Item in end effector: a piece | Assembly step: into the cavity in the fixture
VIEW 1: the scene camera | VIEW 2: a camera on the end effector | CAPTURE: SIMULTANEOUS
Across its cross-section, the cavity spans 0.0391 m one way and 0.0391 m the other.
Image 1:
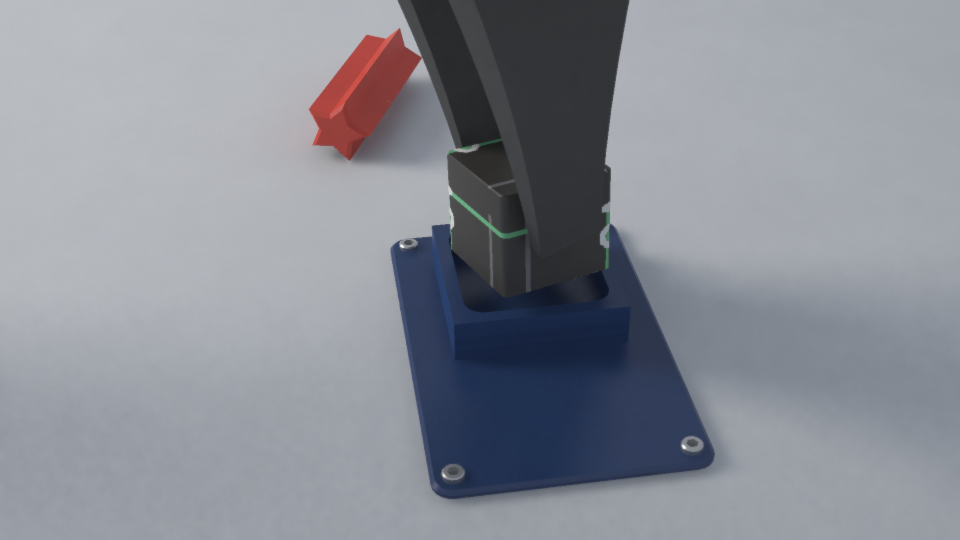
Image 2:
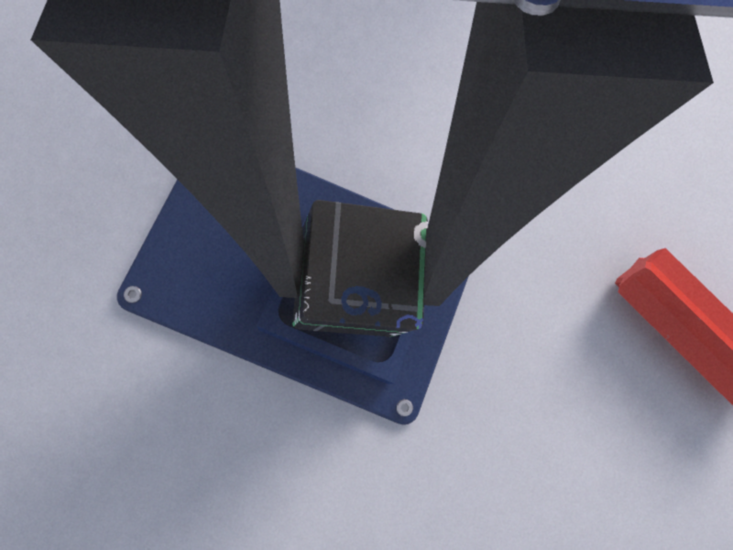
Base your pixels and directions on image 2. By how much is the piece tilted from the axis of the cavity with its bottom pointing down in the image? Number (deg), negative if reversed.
-2
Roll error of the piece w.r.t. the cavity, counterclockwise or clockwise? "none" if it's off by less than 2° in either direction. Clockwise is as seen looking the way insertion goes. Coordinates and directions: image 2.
Counterclockwise
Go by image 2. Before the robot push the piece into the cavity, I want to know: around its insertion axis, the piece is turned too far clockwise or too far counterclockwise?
Too far counterclockwise
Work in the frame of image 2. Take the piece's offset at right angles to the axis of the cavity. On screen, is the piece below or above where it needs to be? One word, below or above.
above
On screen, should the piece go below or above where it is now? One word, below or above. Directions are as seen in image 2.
below
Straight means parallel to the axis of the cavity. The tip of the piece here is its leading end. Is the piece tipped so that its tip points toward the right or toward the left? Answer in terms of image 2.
Its tip points toward the left.
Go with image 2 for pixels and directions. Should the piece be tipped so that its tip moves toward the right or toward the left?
Its tip should move toward the right.
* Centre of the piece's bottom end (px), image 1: [528, 258]
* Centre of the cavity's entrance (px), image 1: [526, 264]
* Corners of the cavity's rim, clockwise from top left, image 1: [446, 231], [580, 218], [613, 299], [466, 314]
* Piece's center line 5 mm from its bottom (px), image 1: [528, 241]
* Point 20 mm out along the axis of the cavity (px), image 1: [527, 202]
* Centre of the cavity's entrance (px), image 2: [353, 287]
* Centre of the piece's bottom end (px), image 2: [347, 282]
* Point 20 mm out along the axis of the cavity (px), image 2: [360, 273]
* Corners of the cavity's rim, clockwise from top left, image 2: [321, 210], [430, 257], [387, 367], [272, 319]
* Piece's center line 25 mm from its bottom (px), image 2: [364, 267]
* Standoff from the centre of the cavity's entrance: 3.7 mm
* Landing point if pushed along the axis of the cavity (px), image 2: [346, 284]
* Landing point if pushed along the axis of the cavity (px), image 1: [528, 269]
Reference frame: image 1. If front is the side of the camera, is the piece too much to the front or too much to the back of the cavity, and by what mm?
Too much to the front, 2.4 mm.
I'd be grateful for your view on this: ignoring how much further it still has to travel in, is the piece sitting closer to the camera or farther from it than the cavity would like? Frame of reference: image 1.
closer
